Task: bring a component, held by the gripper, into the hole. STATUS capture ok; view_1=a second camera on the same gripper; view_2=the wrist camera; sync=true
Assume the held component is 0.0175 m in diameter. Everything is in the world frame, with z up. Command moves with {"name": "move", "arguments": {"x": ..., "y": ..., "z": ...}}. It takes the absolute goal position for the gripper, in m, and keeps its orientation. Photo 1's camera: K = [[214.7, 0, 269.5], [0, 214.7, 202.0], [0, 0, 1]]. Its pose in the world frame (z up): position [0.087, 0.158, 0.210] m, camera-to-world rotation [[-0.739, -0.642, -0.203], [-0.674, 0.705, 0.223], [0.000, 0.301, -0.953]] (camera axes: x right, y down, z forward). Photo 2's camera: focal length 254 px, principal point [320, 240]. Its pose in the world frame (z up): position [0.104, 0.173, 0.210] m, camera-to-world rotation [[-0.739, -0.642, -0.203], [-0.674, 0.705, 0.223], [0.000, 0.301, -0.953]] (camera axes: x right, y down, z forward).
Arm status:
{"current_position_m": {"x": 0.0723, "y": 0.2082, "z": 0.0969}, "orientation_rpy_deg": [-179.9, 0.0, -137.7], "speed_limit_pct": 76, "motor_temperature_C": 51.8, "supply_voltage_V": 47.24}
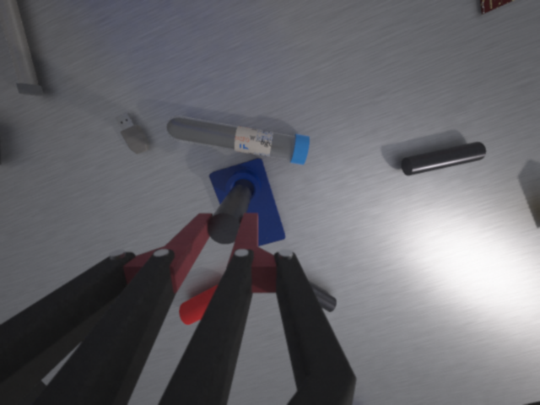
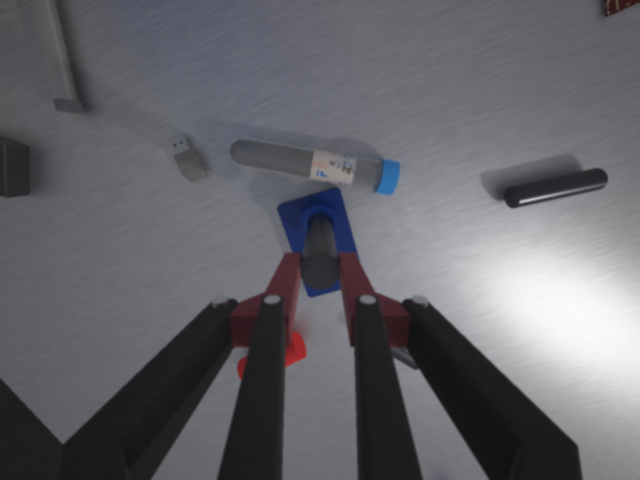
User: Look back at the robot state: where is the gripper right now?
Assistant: {"x": 0.0723, "y": 0.2082, "z": 0.0969}
